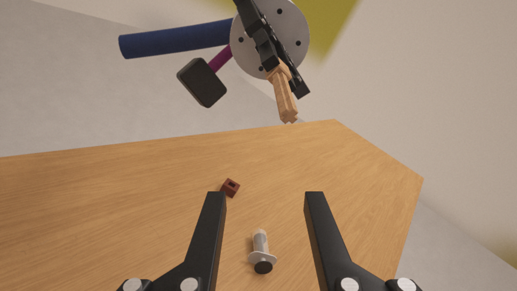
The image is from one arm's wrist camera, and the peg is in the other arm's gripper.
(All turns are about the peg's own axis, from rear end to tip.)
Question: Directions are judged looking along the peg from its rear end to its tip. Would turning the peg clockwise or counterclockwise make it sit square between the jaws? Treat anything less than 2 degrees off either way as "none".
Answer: Counterclockwise
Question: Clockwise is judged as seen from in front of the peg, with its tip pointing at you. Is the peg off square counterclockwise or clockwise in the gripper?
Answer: Counterclockwise
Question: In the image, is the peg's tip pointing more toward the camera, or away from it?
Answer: Toward
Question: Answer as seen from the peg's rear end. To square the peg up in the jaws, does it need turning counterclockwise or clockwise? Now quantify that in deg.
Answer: 12 degrees counterclockwise
